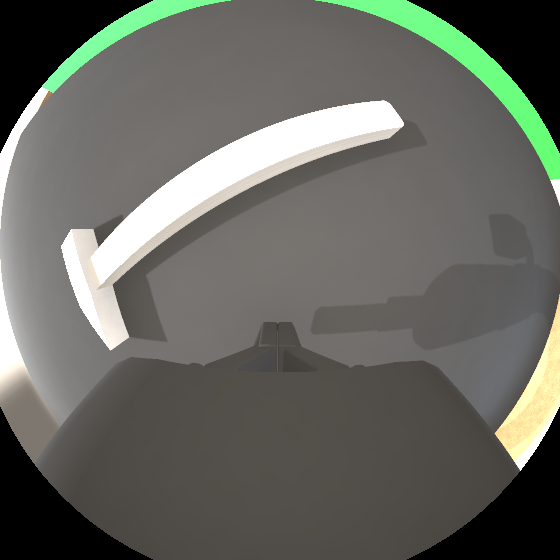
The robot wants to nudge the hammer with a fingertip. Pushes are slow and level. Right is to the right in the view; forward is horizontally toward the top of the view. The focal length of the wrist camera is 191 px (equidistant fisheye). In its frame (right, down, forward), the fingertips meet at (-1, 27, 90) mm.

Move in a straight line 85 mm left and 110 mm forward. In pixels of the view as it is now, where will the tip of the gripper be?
(134, 144)

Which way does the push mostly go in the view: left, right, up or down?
up

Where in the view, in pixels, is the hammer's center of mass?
(99, 267)

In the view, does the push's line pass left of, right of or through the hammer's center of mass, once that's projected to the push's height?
Right of it

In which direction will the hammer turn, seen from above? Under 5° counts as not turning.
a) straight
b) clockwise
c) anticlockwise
c

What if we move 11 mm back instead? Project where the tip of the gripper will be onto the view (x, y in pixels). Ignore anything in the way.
(277, 354)

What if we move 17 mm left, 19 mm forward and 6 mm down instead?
(243, 296)
